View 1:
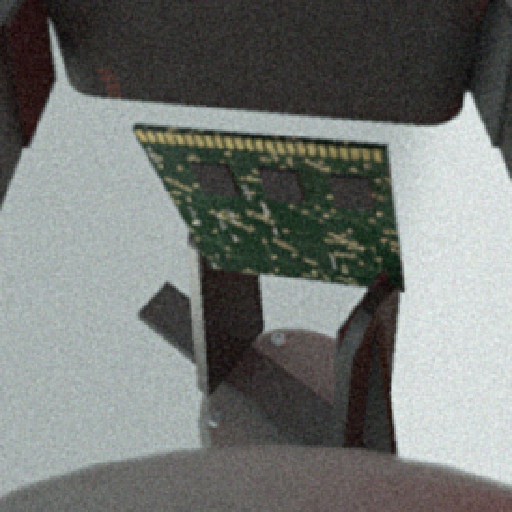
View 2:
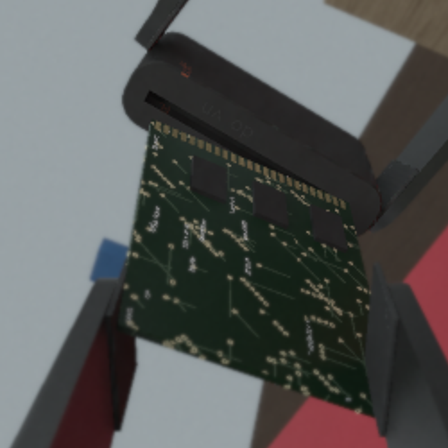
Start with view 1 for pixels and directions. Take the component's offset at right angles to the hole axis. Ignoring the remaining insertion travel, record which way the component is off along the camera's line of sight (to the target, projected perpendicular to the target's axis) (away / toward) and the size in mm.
Toward, 3.0 mm
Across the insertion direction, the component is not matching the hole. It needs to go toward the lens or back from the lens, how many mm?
Back from the lens, 3.0 mm.
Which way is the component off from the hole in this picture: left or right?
right
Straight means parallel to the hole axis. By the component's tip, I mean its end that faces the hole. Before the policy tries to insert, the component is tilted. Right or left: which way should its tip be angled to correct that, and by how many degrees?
Right, 9 degrees
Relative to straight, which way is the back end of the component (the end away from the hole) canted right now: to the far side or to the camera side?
Far side
